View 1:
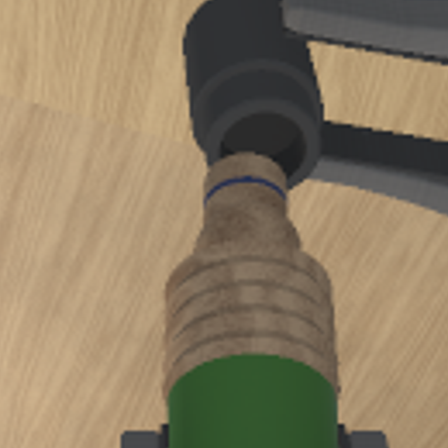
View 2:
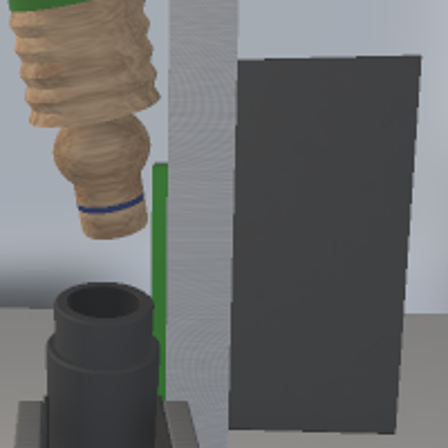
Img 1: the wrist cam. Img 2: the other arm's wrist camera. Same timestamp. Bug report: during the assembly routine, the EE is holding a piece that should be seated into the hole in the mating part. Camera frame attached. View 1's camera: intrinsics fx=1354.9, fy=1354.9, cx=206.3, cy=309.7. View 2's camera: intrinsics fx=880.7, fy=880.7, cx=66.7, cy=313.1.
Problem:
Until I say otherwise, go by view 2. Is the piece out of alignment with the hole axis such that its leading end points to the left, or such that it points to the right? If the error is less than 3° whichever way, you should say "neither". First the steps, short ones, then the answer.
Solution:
Leading end at (115, 227)
30 mm back along its center line: (84, 53)
If it were straight, that would be at (120, 51)
The difference has a component of 35.4 px to the left
At about 6.24 px/mm, that's 35.4 / 6.24 = 5.7 mm
Its tail end leans asin(5.7 / 30) = 11° that way, so its leading end points to the right
Answer: right
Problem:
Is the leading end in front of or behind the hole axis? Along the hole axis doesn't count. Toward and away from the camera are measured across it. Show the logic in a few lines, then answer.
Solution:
View 2: leading end at (115, 227), hole at (104, 301)
View 1: leading end at (244, 182), hole at (263, 150)
Let g be the gap along the axis, d the offset away from view 2's camera, and s the offset to the right in view 2
s ≈ 1.7 mm
In view 2 it looks 12.9 mm out along the axis: 0.9 g + 0.43 d = 12.9
In view 1 it looks -3.4 mm across the axis (right is positive): -0.91 d + 0.42 s = -3.4
Solving: g = 12.2 mm, d = 4.5 mm
Answer: behind
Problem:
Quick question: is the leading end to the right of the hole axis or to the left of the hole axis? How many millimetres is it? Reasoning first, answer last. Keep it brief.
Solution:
Leading end at (115, 227), hole at (104, 301)
Gap along the axis ≈ 12.2 mm
Pushed straight in, it lands at (113, 290)
Its miss has a component of 9.5 px to the right
Scale that way ≈ 5.6 px/mm
Offset = 9.5 / 5.6 = 1.7 mm
Answer: right, 1.7 mm
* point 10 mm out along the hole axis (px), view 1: (270, 188)
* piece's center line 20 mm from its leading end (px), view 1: (248, 289)
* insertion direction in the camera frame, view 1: [-0.07, -0.64, 0.77]
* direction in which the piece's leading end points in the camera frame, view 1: [0.00, -0.77, 0.64]
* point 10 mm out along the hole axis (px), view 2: (105, 248)
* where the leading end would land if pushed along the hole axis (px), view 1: (237, 135)
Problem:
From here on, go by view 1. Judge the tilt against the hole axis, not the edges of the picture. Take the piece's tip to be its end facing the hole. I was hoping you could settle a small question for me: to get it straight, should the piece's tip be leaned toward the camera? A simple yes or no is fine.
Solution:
No
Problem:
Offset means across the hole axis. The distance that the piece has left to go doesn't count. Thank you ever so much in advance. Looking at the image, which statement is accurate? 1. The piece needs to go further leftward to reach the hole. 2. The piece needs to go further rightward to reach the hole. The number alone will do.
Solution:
2
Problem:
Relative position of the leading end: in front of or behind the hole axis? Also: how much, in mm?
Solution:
in front, 3.4 mm
